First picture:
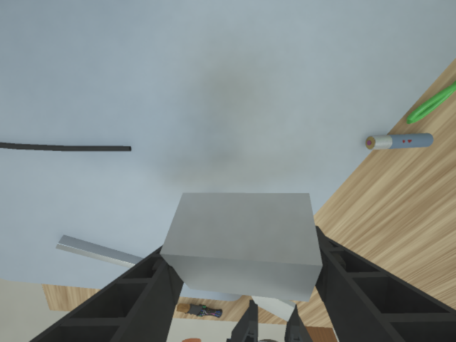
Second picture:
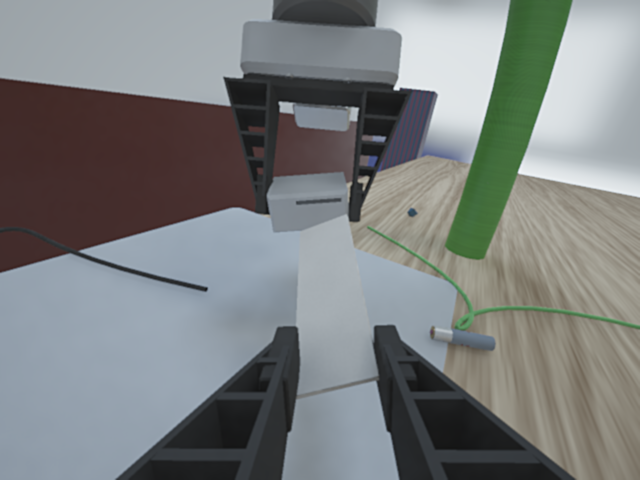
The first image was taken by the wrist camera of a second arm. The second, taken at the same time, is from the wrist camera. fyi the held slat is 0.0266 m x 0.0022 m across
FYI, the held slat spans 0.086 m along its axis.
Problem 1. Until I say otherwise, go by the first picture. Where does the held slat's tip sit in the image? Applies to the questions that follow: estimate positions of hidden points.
x=268, y=292

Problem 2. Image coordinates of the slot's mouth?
x=262, y=284

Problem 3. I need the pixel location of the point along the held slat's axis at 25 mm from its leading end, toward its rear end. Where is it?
x=269, y=300

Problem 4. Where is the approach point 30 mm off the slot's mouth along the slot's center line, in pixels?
x=264, y=304

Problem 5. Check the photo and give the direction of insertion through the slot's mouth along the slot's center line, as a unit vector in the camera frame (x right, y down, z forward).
[-0.16, -0.72, -0.68]

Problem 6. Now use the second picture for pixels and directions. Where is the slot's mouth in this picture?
x=318, y=201

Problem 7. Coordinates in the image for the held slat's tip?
x=323, y=224

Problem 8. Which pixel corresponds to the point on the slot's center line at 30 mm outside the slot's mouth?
x=319, y=224

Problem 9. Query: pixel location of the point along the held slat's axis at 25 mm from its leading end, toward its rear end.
x=325, y=254

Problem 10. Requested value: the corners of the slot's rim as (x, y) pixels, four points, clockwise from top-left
x=295, y=200, x=341, y=197, x=341, y=201, x=296, y=205

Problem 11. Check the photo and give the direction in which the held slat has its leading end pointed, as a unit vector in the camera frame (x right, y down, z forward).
[-0.03, -0.60, 0.80]

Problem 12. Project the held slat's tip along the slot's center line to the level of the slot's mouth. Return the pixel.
x=322, y=206

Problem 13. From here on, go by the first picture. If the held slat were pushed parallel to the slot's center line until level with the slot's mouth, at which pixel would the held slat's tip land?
x=267, y=275

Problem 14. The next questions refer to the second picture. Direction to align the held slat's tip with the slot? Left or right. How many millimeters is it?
2 mm left

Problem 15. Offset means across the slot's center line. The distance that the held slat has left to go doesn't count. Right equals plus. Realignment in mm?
-2 mm

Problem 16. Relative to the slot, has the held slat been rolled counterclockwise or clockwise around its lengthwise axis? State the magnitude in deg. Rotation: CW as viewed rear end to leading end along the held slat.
19° counterclockwise

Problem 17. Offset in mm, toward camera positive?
-4 mm

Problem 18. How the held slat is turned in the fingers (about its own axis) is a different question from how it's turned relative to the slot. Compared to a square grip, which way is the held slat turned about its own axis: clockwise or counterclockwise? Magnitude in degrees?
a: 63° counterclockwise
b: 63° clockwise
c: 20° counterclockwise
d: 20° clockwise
c

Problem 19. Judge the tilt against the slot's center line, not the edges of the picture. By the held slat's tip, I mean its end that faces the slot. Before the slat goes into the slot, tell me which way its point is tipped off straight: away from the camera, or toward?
Toward

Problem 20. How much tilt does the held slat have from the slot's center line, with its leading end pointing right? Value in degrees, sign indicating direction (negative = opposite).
-1
